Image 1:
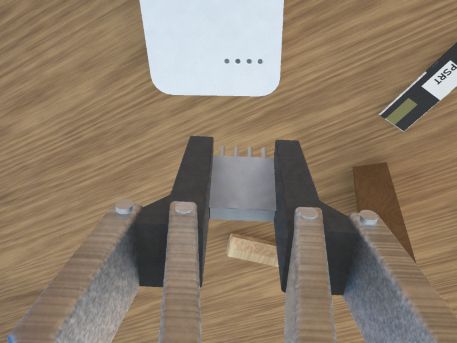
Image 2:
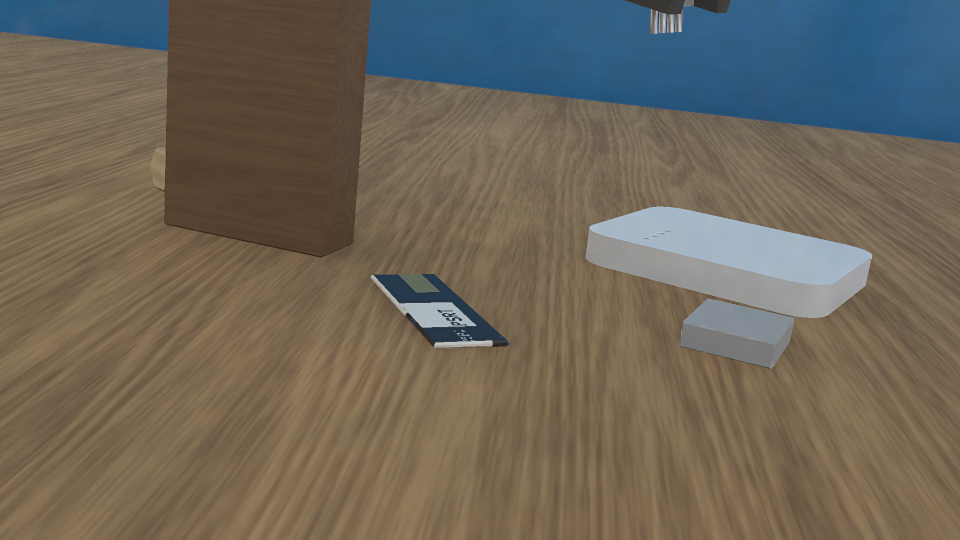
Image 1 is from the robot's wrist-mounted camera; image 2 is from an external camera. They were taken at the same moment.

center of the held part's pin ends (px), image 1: [243, 148]
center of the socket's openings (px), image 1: [243, 61]
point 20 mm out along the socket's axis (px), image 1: [240, 83]
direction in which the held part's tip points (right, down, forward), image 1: [0.03, -0.72, 0.70]
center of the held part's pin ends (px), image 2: [666, 32]
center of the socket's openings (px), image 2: [657, 234]
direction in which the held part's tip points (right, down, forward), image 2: [0.00, 0.97, 0.25]
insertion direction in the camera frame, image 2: [-0.10, 0.96, 0.27]
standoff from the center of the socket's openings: 58 mm
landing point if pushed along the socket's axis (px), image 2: [636, 231]
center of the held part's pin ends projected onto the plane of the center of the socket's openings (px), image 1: [249, 72]
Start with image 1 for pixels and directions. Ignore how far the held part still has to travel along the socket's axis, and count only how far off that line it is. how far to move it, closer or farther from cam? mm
closer, 5 mm
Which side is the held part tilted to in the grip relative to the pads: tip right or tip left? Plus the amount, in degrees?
0°
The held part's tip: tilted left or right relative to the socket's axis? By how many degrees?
3° left
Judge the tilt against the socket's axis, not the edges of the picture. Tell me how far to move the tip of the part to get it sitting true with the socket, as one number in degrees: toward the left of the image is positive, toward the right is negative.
-3°
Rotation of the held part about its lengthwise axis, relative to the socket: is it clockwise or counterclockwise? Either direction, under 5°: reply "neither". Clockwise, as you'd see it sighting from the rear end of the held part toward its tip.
neither
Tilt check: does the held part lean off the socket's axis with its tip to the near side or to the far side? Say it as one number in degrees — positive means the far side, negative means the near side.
-6
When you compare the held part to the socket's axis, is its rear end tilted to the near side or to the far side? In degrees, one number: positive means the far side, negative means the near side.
6
